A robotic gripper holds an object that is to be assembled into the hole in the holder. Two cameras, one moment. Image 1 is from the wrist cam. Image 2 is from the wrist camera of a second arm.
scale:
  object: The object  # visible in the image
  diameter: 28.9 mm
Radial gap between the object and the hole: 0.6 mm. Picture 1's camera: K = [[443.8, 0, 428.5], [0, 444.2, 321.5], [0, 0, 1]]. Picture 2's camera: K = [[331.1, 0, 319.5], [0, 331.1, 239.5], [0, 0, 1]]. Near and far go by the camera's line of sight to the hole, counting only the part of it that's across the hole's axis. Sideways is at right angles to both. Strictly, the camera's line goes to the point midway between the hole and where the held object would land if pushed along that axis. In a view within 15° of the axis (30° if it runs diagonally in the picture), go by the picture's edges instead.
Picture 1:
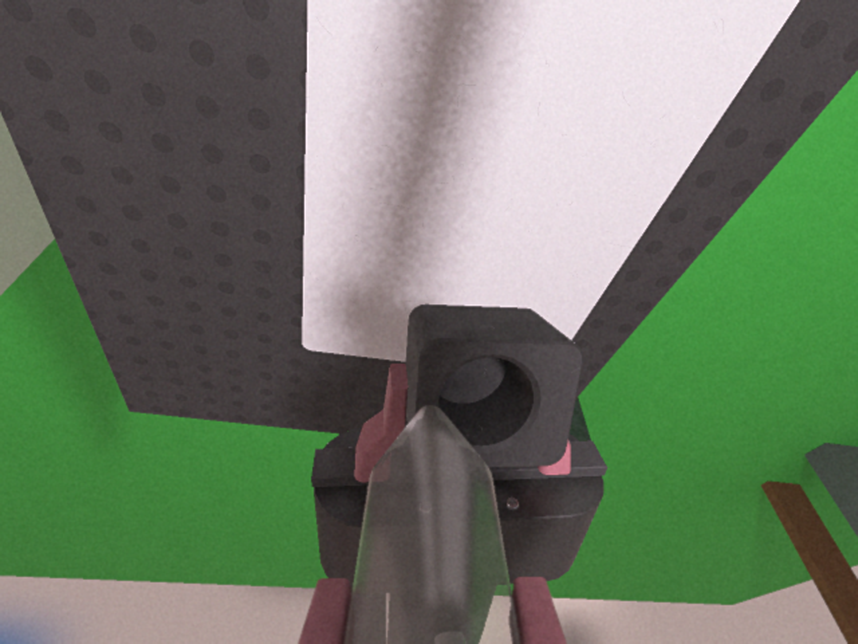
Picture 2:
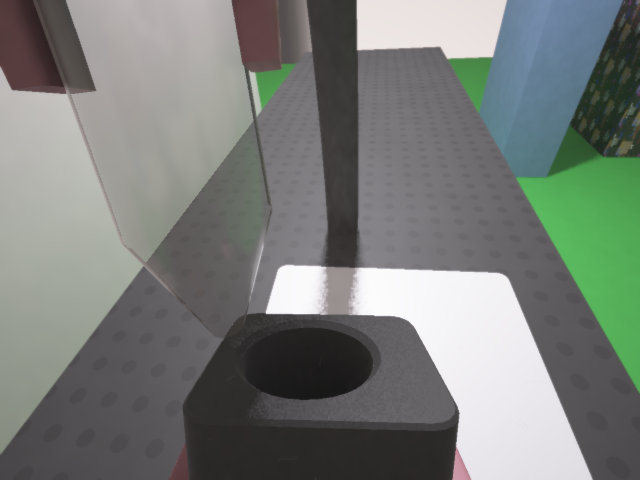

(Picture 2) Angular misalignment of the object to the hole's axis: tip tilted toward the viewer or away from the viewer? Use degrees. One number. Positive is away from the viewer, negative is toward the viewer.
9
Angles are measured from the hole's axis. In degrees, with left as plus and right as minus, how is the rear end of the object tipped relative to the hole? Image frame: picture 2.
+8°
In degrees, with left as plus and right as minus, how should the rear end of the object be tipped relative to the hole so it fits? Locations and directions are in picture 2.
-8°
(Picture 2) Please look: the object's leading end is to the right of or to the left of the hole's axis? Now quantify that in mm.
left, 18.0 mm
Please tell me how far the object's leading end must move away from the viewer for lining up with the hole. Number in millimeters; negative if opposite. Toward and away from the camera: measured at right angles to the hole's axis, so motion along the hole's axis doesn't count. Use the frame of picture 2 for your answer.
-3.3
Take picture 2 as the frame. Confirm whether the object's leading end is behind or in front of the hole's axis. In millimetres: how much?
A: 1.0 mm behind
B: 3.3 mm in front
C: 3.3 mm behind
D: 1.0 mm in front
C
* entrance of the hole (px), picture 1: (487, 405)
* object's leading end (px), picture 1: (430, 415)
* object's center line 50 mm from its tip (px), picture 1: (431, 589)
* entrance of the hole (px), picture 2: (308, 351)
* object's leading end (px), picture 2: (228, 327)
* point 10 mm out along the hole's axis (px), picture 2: (308, 310)
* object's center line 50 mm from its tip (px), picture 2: (167, 89)
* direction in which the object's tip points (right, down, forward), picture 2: [0.11, 0.92, 0.37]
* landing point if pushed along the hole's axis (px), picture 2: (229, 350)
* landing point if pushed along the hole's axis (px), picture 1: (427, 405)
